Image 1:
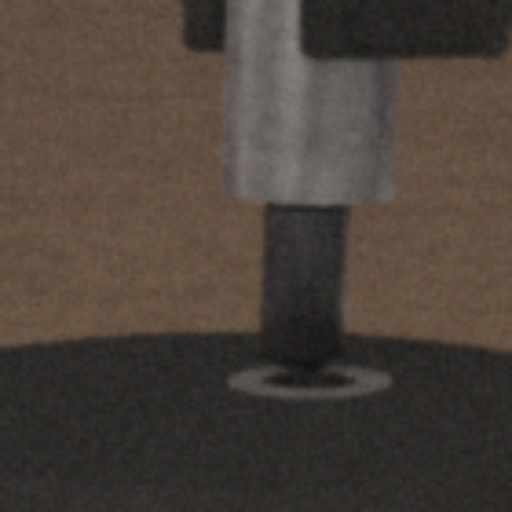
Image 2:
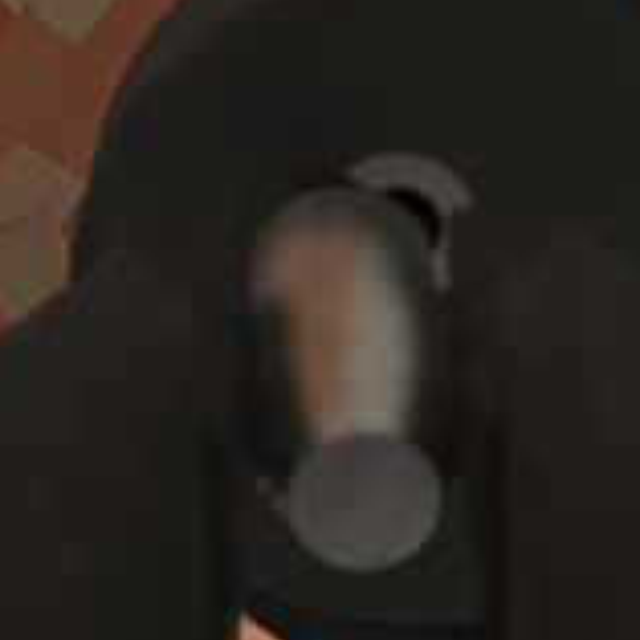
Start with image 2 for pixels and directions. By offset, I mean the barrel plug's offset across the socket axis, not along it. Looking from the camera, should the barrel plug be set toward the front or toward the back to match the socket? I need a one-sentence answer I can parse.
It should be set toward the back.

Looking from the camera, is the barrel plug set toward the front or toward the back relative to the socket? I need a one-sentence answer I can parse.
It is set toward the front.

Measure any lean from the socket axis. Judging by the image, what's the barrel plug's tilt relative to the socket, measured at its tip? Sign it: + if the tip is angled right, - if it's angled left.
-2°

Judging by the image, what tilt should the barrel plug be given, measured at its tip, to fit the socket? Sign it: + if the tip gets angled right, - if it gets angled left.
2°

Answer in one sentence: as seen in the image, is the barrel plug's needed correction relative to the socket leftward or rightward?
Its needed correction is rightward.

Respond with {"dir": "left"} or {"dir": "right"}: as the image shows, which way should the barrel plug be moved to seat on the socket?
{"dir": "right"}

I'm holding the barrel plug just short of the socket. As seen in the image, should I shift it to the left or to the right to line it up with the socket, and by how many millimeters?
To the right, 4.0 mm
